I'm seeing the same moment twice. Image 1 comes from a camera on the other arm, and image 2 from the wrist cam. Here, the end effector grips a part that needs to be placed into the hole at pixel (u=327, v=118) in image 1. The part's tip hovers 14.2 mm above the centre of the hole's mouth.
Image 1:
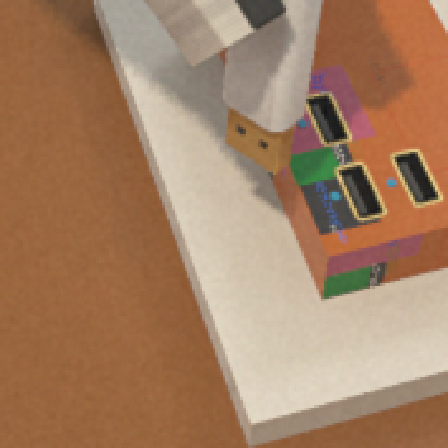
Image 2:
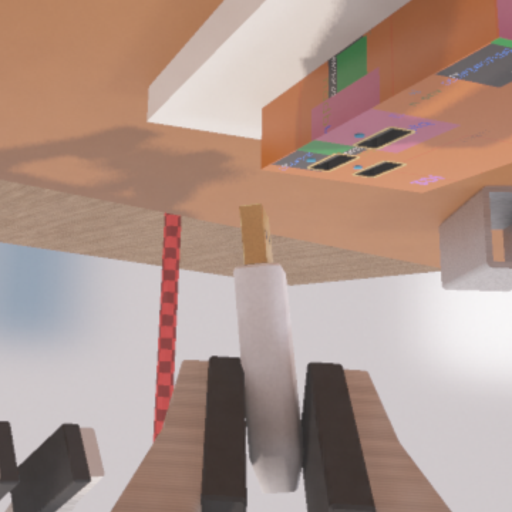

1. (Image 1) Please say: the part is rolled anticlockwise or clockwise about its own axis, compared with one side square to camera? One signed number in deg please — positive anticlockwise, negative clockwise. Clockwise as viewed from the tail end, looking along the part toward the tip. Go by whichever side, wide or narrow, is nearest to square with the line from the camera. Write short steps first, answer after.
Across its tip, its midline runs from [232, 137] to [282, 169]
Square to the camera, that would run from [225, 149] to [289, 157]
So it's rolled about 34° clockwise
Answer: -34
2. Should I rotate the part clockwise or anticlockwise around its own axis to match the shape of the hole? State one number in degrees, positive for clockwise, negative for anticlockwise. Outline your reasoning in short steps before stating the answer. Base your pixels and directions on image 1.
Across its tip, its midline runs from [232, 137] to [282, 169]
Matched to the hole, that would run from [246, 131] to [267, 175]
So it's rolled about 32° anticlockwise
Answer: 32
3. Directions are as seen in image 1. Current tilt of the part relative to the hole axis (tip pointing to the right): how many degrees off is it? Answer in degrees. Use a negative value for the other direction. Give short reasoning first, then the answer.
Tip at [257, 153]
30 mm back along its center line: [273, 28]
If it were straight, that would be at [264, 41]
The difference has a component of 7.7 px to the right
At about 5.92 px/mm, that's 7.7 / 5.92 = 1.3 mm
Its tail end leans asin(1.3 / 30) = 2° that way, so its tip points to the left
Answer: -2
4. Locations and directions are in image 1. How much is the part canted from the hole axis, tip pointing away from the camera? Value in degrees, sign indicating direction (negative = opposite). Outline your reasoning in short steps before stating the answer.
If it were straight, the part would be seen about 39° from end-on
It's seen about 45° from end-on
Its tail end leans 45 - 39 = 6° further from the camera, so its tip points nearer to the camera
Answer: -6
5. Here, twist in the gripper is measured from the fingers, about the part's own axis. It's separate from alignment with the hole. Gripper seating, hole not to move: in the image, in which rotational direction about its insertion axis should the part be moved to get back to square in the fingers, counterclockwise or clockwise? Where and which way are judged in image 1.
Clockwise
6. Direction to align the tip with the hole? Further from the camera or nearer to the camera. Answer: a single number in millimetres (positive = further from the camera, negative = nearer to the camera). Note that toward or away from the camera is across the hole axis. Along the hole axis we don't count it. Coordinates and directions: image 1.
22.2
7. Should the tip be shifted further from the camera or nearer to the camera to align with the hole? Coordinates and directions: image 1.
further
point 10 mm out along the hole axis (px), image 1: [331, 86]
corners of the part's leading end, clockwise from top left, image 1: [224, 143], [239, 131], [289, 163], [274, 175]
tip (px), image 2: [254, 211]
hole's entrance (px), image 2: [383, 138]
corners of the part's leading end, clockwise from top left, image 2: [238, 205], [261, 202], [268, 217], [247, 219]
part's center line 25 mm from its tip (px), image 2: [266, 336]
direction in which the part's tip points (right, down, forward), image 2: [-0.07, -0.95, 0.30]
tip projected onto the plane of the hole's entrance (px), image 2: [255, 144]
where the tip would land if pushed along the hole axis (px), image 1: [254, 199]
